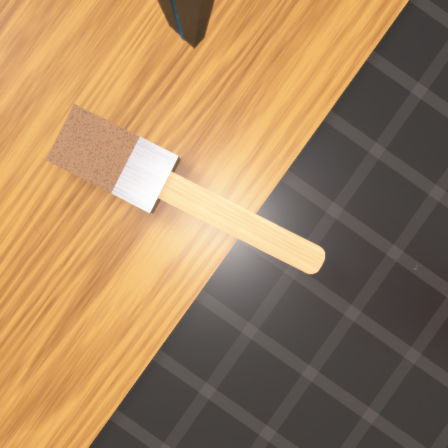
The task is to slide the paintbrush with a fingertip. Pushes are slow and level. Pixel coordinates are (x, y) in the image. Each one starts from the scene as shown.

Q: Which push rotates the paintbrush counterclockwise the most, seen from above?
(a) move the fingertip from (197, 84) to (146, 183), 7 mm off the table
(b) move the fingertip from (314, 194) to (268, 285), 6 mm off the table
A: (a)

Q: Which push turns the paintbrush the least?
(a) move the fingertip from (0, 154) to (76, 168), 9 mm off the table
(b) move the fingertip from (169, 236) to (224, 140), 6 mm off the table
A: (a)

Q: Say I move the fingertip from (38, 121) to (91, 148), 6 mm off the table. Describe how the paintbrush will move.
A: It slides along with almost no turn.

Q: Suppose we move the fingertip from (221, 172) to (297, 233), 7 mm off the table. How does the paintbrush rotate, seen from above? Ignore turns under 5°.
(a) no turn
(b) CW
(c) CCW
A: a

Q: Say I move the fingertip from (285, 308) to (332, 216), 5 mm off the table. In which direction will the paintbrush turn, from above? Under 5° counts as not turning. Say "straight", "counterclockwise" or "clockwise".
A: counterclockwise

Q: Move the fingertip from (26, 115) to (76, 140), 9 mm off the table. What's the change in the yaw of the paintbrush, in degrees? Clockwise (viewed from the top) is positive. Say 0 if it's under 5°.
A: 0
